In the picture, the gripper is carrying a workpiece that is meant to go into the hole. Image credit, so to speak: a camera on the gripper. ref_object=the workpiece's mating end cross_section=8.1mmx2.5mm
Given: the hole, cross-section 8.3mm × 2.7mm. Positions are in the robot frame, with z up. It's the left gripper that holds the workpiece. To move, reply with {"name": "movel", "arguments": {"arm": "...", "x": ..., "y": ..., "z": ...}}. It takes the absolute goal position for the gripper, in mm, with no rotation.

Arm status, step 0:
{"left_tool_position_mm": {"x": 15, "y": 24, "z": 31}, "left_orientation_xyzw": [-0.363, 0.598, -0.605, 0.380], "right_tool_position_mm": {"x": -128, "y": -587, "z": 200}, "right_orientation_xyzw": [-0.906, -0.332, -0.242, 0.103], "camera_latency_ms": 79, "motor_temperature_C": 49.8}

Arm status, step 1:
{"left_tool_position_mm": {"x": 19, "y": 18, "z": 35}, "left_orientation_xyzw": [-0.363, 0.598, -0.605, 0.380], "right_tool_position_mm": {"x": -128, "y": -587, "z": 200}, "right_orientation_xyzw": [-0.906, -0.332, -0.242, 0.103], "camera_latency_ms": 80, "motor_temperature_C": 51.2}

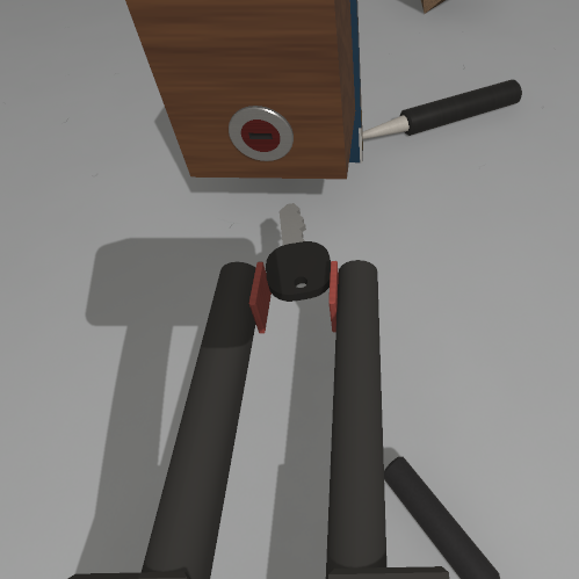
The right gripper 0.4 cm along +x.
{"name": "movel", "arguments": {"arm": "right", "x": -124, "y": -587, "z": 200}}

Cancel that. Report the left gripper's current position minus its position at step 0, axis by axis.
{"x": 4, "y": -6, "z": 4}

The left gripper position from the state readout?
{"x": 19, "y": 18, "z": 35}
